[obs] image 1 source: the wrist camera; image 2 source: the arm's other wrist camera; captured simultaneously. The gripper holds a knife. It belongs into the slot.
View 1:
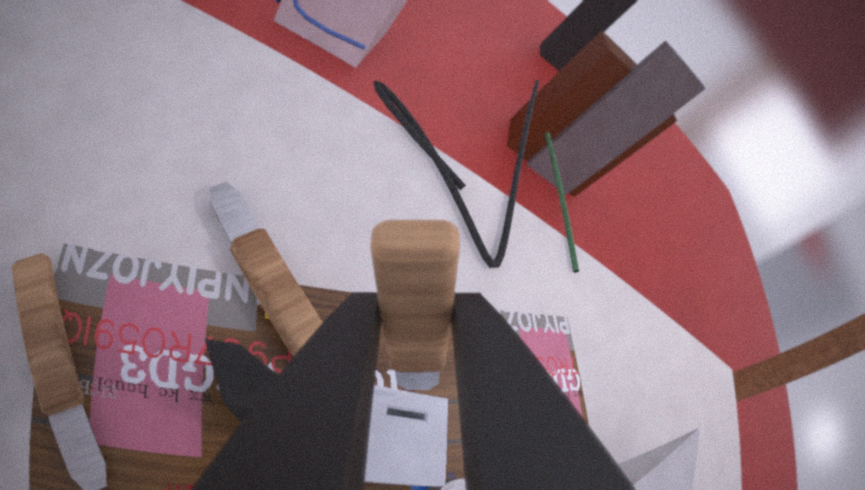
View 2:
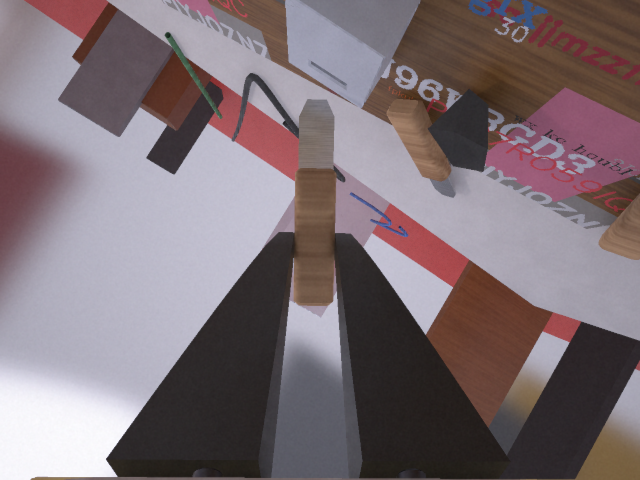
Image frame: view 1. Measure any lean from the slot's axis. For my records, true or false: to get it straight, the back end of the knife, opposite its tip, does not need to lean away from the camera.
False
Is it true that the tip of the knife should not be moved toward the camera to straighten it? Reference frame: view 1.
No
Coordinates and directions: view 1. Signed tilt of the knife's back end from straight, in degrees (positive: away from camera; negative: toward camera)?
-26°
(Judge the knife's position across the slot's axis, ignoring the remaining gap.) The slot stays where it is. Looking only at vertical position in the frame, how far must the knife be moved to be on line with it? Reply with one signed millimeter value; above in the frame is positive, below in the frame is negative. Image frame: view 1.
-9.0 mm
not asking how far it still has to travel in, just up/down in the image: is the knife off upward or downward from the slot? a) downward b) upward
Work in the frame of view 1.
b
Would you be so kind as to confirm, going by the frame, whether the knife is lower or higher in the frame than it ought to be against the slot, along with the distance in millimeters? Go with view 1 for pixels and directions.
Higher, 9.0 mm
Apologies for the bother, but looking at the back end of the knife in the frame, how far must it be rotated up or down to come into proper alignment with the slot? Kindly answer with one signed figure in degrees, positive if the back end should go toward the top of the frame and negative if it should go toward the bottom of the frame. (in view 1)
-17°
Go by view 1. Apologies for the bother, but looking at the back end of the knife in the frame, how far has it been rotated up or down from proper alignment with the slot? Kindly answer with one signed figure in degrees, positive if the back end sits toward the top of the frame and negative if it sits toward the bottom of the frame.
+17°
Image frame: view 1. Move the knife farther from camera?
No
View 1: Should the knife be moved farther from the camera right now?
No
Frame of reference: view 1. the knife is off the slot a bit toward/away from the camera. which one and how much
away, 4.1 mm
